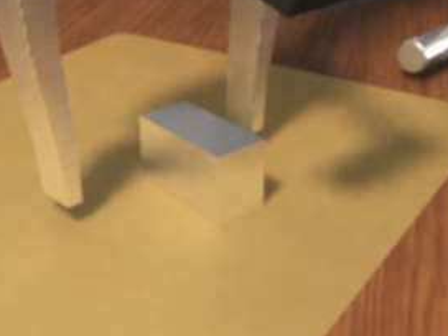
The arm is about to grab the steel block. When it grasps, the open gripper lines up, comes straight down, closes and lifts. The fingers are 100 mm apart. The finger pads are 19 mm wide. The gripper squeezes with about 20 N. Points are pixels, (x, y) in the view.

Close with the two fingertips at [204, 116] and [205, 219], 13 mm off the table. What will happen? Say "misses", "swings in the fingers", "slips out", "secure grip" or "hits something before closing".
secure grip
